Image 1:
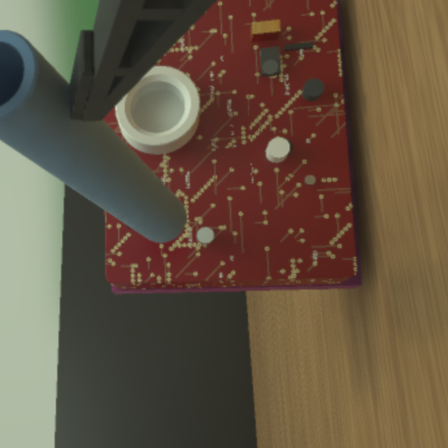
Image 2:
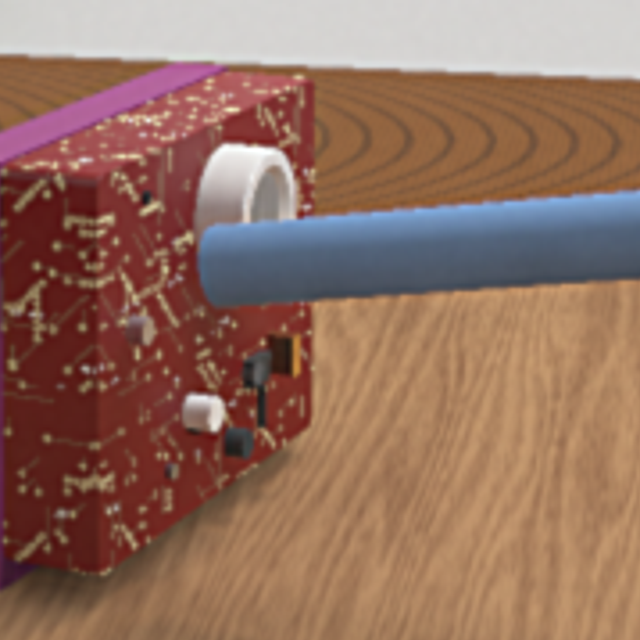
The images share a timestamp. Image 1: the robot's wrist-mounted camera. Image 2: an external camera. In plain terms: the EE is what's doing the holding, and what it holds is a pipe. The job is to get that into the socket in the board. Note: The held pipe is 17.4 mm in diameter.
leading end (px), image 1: (161, 218)
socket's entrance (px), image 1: (157, 105)
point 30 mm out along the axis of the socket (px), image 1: (152, 72)
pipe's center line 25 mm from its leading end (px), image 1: (144, 203)
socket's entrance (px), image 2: (270, 217)
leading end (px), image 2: (216, 266)
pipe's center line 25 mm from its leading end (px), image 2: (323, 258)
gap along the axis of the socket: 6 mm
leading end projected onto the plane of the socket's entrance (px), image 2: (189, 263)
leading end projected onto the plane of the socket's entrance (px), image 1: (162, 221)
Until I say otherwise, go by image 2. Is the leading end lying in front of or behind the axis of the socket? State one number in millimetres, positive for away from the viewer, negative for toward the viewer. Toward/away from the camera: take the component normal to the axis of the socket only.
-42
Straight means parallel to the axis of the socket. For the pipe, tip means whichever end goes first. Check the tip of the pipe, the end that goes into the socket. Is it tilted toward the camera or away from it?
Away from it
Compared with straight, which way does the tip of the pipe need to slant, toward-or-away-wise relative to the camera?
Toward the camera
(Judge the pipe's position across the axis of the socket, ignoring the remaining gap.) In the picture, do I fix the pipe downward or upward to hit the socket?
Fix it upward in the picture.
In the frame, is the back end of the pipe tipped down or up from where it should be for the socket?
up
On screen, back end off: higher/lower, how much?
Higher, 10.1°
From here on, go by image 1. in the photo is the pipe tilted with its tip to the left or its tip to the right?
right
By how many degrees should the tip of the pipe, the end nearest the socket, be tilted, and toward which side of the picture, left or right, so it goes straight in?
10.3° to the left
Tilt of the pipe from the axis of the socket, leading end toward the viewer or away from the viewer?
toward
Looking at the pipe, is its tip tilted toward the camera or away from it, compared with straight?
toward
